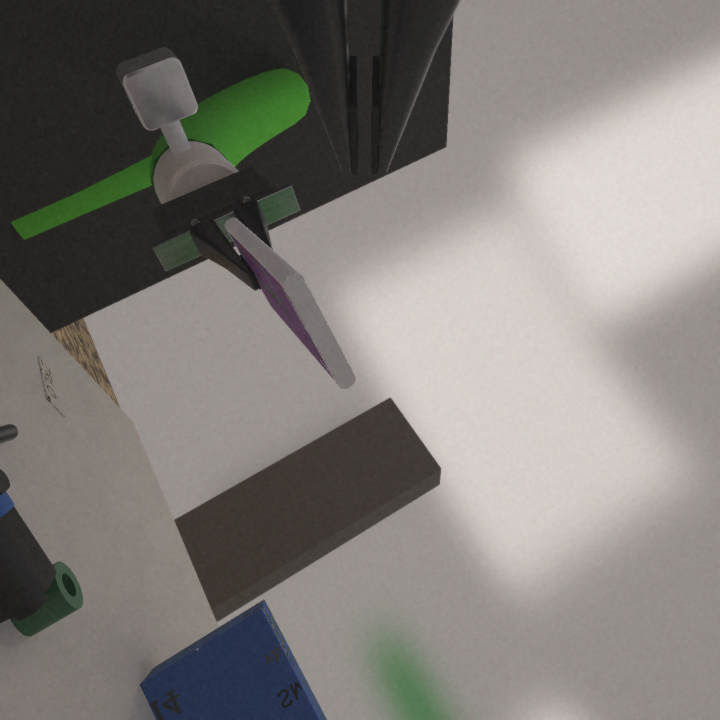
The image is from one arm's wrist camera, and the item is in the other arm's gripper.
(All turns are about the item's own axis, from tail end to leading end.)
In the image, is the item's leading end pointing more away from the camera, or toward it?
toward
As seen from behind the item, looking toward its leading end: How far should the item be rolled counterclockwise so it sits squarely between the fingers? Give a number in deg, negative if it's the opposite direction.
+5.2
